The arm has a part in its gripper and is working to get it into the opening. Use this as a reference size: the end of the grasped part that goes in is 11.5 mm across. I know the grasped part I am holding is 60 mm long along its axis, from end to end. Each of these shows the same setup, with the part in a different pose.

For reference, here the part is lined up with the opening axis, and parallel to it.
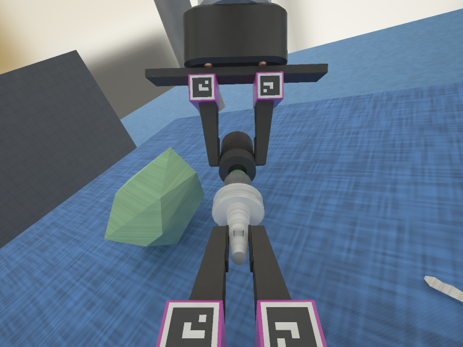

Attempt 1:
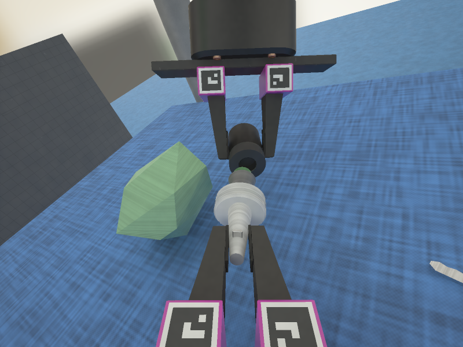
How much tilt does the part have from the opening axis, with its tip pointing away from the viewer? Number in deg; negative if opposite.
1

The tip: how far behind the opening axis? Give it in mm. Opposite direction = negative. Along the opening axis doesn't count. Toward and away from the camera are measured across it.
-0.9
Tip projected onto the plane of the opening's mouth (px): (241, 164)
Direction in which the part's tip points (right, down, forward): [0.08, -0.59, 0.80]
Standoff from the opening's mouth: 9.9 mm

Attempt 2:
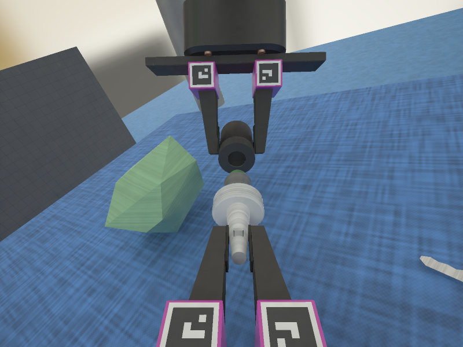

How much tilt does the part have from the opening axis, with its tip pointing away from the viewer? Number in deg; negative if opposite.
0

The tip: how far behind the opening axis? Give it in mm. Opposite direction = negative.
6.0
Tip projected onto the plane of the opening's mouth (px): (237, 167)
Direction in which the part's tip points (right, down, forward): [0.01, -0.55, 0.83]
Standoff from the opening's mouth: 11.5 mm

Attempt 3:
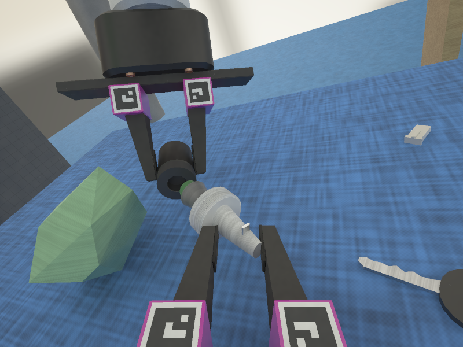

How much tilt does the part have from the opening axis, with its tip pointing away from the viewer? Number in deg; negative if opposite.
3

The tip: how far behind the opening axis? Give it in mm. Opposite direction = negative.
-0.6
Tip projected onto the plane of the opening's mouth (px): (187, 182)
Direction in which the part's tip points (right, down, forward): [-0.63, -0.40, 0.67]
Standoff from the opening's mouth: 6.8 mm

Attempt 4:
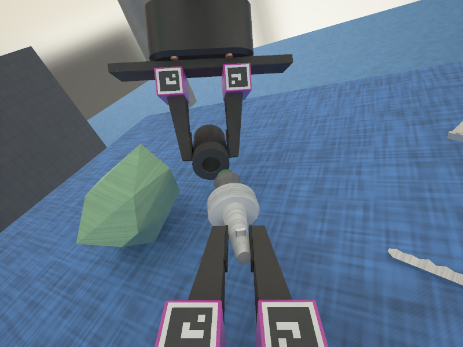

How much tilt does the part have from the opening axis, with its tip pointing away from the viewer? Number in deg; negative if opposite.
0

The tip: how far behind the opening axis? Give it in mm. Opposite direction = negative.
3.3
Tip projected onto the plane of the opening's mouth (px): (224, 167)
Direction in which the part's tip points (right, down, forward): [-0.15, -0.56, 0.82]
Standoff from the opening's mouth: 9.7 mm

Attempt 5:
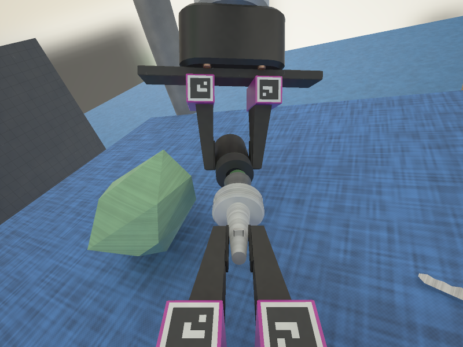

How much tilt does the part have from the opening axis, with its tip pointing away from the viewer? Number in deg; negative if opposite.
1

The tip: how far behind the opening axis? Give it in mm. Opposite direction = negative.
-0.2
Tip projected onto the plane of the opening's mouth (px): (237, 175)
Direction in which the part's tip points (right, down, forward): [0.01, -0.55, 0.83]
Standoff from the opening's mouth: 1.6 mm

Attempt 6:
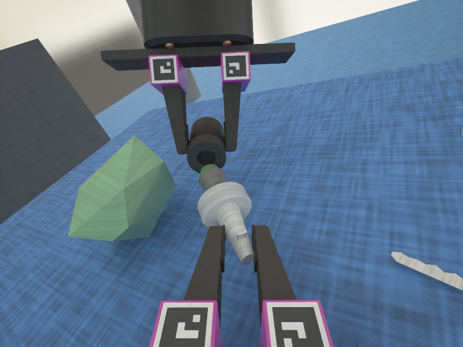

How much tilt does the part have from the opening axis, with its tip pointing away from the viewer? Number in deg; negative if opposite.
-6

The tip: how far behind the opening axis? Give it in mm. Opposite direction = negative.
3.6
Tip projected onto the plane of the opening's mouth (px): (209, 163)
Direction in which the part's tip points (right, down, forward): [-0.35, -0.64, 0.69]
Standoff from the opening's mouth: 8.1 mm
